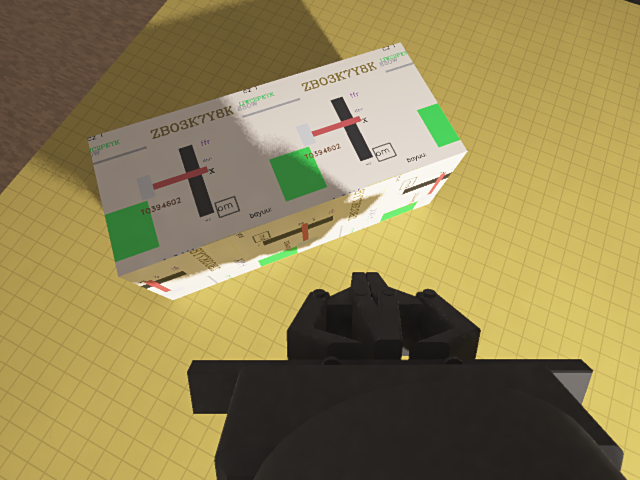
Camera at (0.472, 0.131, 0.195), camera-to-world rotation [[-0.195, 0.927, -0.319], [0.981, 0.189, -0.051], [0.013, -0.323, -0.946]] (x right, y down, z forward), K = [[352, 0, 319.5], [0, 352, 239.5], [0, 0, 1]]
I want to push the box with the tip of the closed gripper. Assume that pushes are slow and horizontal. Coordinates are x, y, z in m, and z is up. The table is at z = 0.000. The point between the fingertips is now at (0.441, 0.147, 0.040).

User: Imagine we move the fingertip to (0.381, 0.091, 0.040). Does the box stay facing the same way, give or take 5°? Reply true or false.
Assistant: true

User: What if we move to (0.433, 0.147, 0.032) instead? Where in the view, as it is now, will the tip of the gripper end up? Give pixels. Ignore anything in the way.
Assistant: (364, 281)
